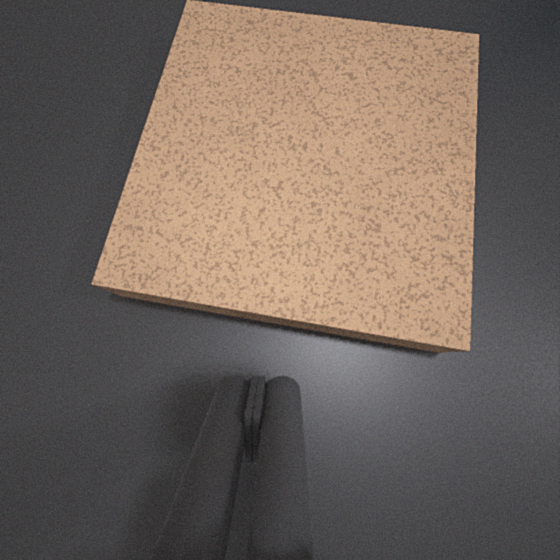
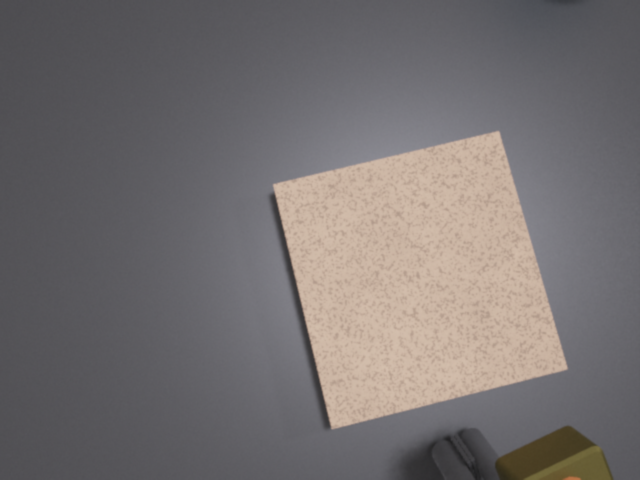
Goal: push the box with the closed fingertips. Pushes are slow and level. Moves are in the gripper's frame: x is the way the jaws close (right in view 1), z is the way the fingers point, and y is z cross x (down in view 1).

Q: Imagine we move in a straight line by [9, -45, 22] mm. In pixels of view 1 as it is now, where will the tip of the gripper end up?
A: [283, 270]

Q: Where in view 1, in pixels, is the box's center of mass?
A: [303, 162]

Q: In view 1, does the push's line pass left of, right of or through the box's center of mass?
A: Through it

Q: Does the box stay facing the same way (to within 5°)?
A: Yes.

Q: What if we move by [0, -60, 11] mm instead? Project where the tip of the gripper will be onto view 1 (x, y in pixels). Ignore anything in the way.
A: [259, 235]

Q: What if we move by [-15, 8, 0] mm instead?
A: [221, 413]

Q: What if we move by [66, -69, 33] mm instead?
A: [413, 213]
